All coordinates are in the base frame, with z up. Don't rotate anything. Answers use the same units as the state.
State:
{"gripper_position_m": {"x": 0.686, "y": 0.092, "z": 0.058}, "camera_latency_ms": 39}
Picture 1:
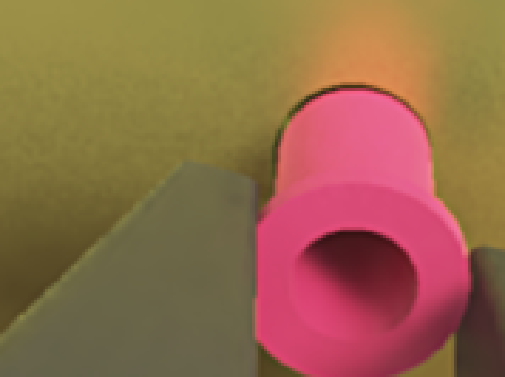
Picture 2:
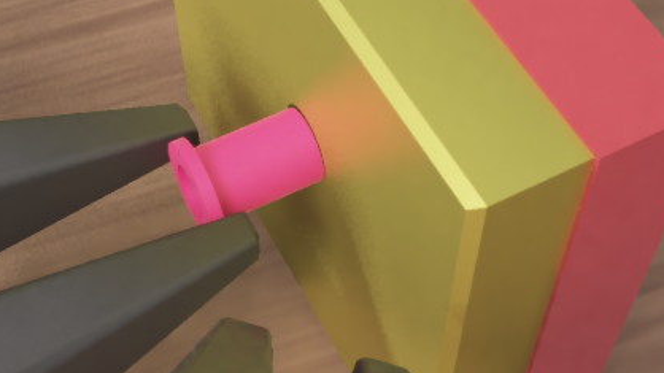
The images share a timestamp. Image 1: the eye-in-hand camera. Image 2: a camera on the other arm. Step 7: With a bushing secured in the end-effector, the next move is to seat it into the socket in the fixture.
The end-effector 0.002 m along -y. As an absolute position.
{"x": 0.686, "y": 0.090, "z": 0.058}
